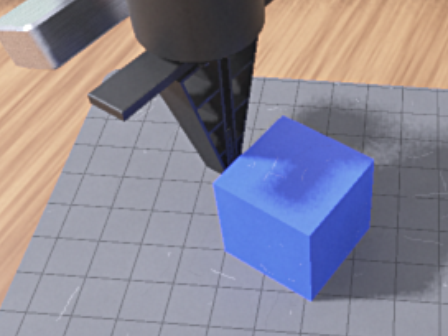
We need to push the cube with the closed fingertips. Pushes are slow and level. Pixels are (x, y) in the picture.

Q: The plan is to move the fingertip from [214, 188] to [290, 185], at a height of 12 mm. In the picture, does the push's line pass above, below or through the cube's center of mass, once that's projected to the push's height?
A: Above it

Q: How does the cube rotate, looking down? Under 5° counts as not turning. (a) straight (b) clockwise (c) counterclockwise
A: b
